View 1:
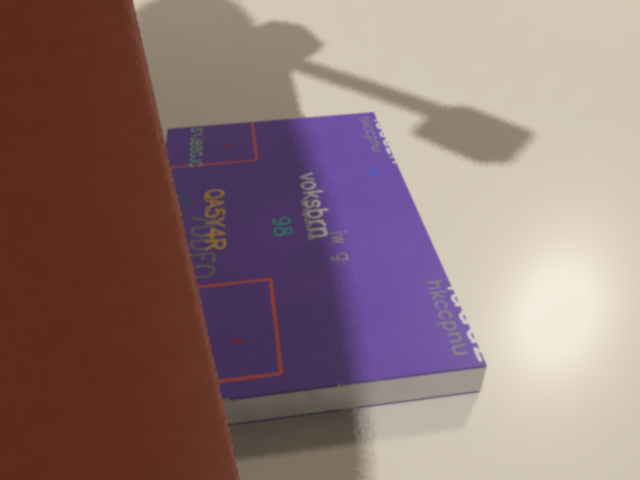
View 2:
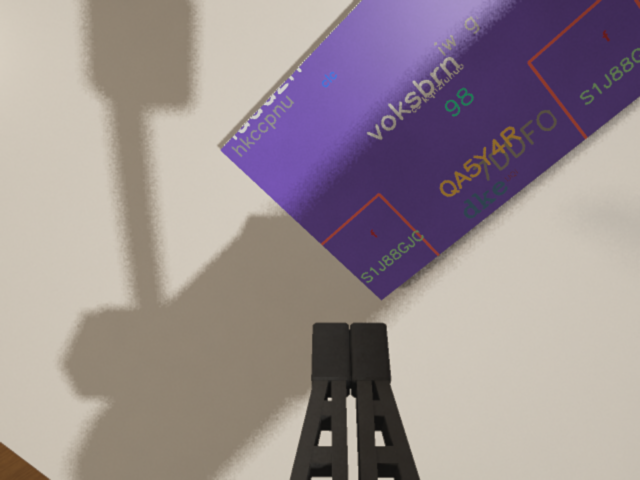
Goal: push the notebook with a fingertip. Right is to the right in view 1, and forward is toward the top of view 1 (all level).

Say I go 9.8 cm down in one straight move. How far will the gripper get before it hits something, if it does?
About 8.6 cm
